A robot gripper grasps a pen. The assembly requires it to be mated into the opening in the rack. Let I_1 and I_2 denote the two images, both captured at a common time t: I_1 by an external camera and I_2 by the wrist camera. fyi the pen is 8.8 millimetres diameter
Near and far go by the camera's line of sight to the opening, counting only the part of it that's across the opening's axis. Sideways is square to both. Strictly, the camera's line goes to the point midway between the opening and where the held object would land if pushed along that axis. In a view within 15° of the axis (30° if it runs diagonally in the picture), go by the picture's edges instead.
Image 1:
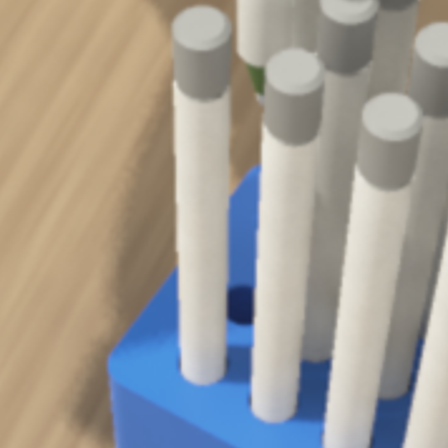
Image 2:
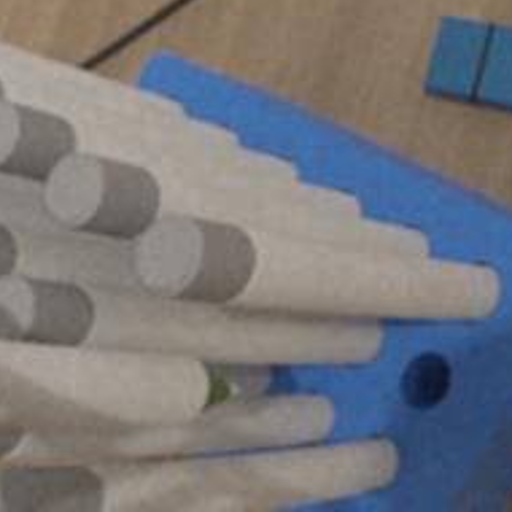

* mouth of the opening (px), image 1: (245, 304)
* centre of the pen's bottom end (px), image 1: (261, 102)
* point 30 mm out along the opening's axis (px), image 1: (248, 216)
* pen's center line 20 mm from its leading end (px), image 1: (265, 21)
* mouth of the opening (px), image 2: (424, 381)
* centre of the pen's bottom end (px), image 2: (236, 390)
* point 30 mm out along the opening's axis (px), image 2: (352, 385)
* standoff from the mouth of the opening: 62 mm
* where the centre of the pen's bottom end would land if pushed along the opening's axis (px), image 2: (415, 382)
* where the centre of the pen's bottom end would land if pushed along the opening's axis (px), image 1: (253, 303)
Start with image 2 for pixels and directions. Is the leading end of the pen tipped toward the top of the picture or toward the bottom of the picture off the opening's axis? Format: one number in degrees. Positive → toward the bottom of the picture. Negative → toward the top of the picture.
0.0
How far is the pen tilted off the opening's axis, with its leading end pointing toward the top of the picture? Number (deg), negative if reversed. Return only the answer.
0.0
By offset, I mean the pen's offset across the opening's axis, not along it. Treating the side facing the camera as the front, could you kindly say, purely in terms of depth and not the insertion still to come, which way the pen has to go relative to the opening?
Toward the front
